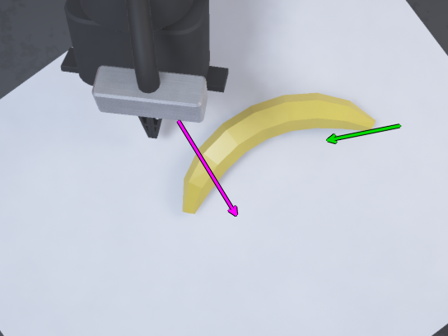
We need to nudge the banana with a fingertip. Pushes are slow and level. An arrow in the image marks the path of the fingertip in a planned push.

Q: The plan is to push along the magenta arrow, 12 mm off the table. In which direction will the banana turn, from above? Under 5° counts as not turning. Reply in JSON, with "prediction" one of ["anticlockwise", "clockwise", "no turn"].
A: {"prediction": "anticlockwise"}
